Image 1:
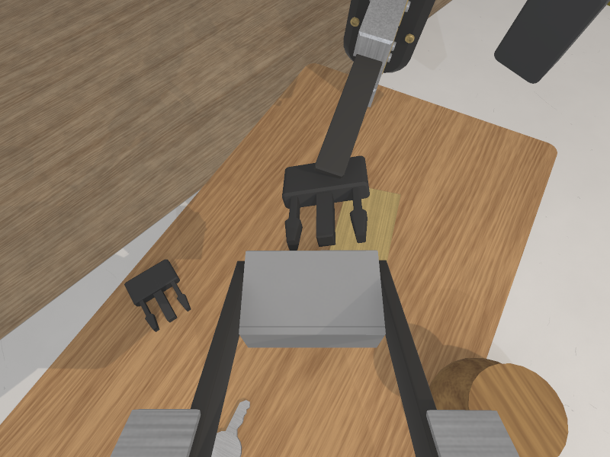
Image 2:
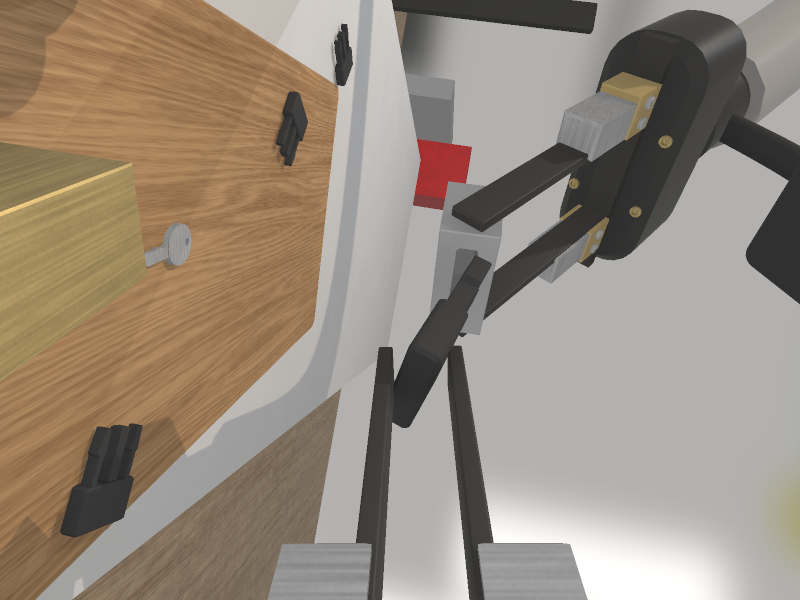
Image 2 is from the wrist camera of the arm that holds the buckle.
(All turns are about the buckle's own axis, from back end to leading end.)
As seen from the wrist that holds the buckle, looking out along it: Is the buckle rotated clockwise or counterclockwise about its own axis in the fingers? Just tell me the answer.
Clockwise

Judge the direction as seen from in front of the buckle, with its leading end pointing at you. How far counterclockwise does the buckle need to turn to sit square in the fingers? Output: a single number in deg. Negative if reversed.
-17

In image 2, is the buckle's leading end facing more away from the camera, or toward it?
Away

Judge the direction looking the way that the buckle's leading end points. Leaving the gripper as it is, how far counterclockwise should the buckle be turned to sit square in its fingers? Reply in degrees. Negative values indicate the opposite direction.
17

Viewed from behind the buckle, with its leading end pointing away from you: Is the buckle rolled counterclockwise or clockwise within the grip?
Clockwise
